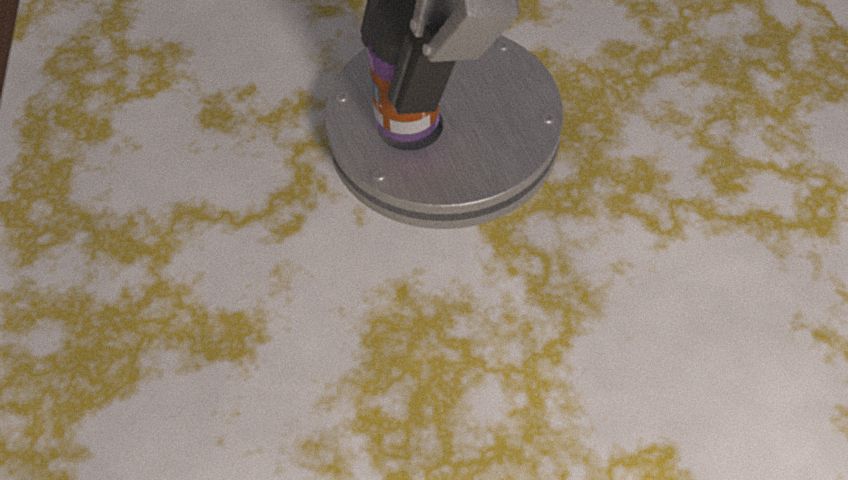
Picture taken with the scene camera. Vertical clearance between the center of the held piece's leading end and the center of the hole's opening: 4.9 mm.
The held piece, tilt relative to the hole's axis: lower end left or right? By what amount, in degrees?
0°
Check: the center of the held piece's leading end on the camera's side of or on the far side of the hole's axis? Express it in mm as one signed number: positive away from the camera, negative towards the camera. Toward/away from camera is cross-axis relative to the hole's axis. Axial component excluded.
-0.4
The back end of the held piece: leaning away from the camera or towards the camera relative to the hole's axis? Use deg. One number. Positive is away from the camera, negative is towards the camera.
-1
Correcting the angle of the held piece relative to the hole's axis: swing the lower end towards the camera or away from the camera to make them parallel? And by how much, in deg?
1° towards
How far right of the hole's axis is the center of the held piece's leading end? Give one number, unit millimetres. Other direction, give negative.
-1.4
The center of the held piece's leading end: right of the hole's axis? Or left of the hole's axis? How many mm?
1.4 mm left
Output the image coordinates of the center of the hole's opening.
(410,124)
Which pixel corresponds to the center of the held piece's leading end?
(407,119)
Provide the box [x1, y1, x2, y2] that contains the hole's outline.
[377, 99, 443, 150]
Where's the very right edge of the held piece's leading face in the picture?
(435,117)
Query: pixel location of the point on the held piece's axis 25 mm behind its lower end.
(405,85)
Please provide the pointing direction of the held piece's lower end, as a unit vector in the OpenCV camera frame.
[0.01, 0.53, 0.85]
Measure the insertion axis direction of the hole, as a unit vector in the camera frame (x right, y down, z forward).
[0.02, 0.55, 0.83]
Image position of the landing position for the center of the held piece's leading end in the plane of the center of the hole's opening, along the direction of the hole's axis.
(407,125)
